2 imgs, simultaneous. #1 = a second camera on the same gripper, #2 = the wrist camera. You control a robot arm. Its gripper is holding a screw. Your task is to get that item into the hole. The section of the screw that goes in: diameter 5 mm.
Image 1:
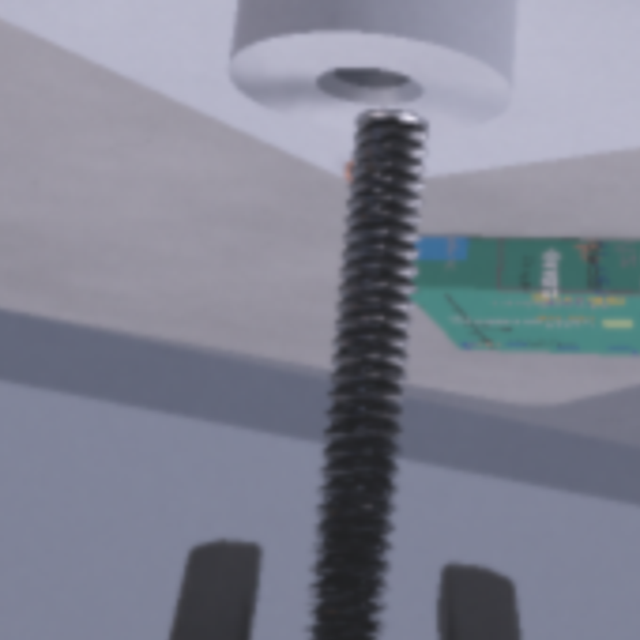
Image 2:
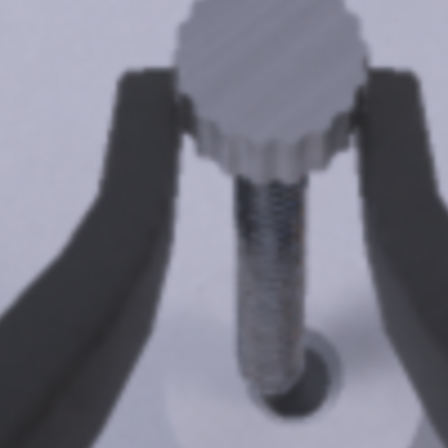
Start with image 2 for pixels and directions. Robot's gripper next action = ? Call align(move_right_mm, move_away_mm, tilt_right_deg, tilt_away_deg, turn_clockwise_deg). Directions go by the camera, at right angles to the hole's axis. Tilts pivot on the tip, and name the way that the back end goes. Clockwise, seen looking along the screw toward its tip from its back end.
align(1.7, 0.0, 0, 0, 0)
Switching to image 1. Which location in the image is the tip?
(392, 119)
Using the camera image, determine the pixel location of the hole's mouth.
(369, 86)
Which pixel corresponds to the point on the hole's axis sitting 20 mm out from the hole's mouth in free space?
(338, 396)
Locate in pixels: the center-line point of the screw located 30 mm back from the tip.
(346, 612)
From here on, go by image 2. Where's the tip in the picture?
(270, 360)
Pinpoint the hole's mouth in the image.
(294, 375)
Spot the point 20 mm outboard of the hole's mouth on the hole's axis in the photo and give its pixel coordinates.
(296, 224)
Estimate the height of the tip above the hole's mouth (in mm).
2.1 mm
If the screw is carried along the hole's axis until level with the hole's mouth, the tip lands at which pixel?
(270, 374)
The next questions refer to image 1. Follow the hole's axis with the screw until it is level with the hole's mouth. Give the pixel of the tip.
(395, 89)
